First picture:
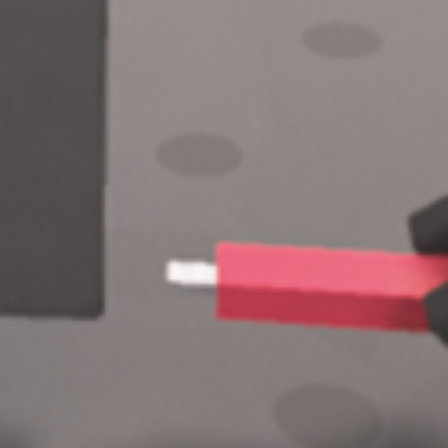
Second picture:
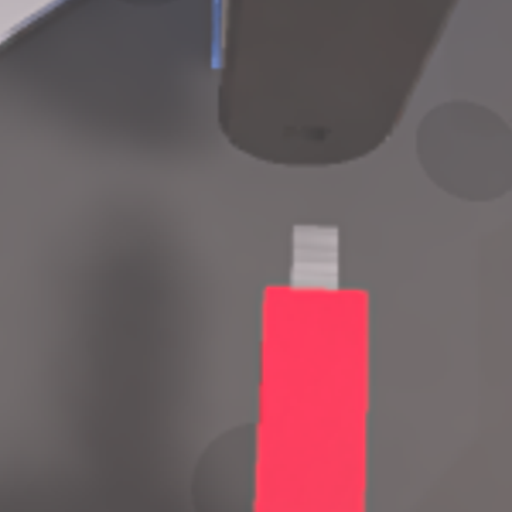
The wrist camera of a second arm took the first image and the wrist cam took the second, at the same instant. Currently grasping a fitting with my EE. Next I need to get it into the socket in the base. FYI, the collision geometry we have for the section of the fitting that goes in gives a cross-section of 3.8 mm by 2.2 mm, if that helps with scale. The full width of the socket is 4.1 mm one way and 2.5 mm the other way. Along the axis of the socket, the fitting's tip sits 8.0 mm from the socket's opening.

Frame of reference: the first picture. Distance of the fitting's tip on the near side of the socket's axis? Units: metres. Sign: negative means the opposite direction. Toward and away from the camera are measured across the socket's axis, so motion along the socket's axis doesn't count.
-0.002
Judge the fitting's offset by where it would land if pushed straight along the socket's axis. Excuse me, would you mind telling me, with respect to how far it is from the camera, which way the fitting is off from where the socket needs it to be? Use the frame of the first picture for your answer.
Too far from the camera
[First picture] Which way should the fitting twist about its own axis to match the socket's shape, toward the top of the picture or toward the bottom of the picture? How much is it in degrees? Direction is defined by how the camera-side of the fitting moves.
Up, 3°
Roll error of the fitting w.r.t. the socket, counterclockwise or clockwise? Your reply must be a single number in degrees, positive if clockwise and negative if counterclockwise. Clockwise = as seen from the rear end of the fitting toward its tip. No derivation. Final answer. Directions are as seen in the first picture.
-3
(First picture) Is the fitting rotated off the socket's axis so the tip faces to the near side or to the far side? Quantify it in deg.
Far side, 1°
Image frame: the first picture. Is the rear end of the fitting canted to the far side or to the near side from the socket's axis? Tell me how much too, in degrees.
Near side, 1°
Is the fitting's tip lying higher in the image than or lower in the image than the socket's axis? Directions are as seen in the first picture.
Lower
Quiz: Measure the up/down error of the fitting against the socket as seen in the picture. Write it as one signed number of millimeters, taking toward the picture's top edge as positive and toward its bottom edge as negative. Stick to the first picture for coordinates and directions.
-1 mm
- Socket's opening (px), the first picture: (105, 264)
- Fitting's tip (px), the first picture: (167, 278)
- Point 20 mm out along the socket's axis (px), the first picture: (265, 270)
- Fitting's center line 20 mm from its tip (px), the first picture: (329, 288)
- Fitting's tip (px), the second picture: (314, 230)
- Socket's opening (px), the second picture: (306, 134)
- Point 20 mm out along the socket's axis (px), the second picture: (310, 360)
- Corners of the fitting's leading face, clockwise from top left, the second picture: (293, 224), (337, 226), (334, 236), (292, 233)
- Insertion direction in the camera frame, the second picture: [0.01, -0.96, 0.28]
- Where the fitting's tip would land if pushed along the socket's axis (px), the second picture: (312, 147)
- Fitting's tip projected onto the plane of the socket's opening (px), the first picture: (104, 275)
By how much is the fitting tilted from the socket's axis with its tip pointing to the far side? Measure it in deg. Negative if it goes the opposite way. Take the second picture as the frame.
0
